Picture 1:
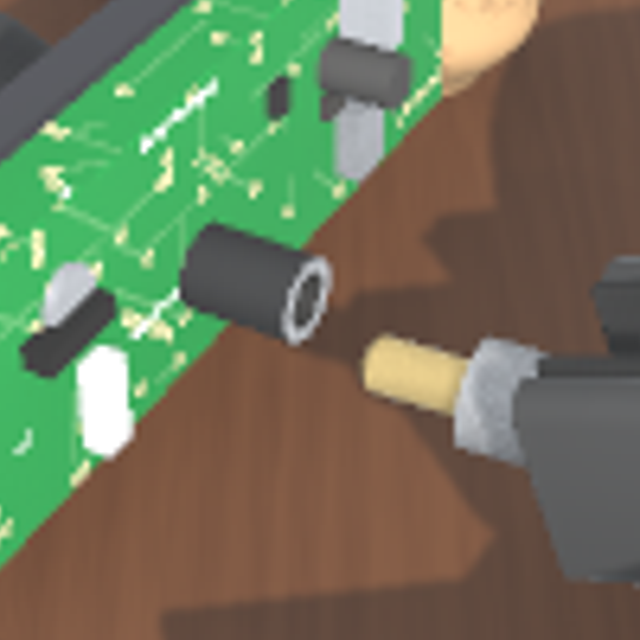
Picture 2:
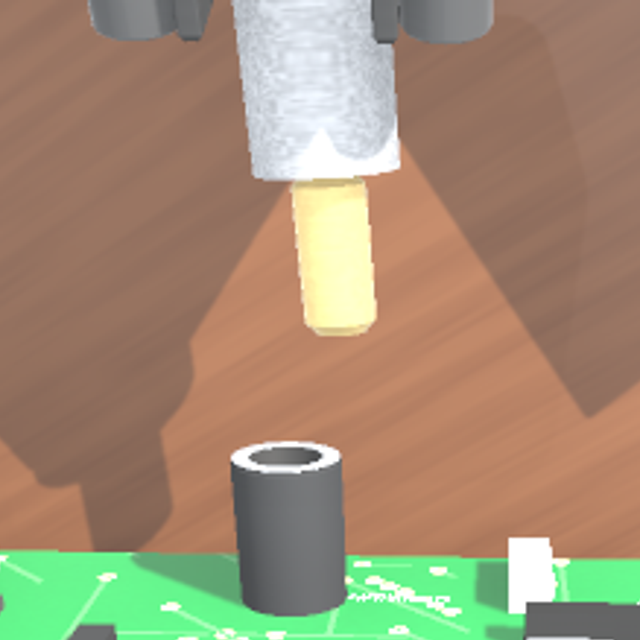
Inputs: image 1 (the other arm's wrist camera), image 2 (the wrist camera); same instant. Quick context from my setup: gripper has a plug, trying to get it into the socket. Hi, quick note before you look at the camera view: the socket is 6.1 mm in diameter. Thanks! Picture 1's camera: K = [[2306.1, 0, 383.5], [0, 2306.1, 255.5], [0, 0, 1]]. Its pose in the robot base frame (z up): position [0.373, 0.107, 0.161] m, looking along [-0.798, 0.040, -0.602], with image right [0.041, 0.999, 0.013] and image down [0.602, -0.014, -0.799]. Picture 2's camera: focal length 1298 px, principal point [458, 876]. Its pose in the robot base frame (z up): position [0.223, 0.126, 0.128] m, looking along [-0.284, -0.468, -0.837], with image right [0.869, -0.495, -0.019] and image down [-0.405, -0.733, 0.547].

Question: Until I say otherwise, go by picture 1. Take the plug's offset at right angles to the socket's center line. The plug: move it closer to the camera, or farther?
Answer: Farther

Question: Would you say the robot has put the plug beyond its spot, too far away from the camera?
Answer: No

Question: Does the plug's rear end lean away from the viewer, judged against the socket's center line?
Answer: yes

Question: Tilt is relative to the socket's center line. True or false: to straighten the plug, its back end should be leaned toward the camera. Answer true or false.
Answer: true

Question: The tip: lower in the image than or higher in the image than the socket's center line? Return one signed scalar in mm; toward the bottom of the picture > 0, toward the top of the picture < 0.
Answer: 4

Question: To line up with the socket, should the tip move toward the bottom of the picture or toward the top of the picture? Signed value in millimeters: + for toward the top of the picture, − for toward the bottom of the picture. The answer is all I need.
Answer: 4
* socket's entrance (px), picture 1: [307, 300]
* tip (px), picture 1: [369, 360]
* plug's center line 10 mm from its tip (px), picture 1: [466, 389]
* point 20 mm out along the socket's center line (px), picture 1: [490, 362]
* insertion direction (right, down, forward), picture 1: [-0.88, -0.29, 0.37]
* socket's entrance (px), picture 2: [285, 456]
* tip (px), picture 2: [341, 331]
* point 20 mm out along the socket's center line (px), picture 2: [268, 179]
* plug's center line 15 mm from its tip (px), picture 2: [321, 107]
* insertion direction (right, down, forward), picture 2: [-0.01, 0.84, 0.55]
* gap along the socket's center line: 10 mm
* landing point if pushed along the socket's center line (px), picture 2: [346, 456]
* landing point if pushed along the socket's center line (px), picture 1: [282, 330]
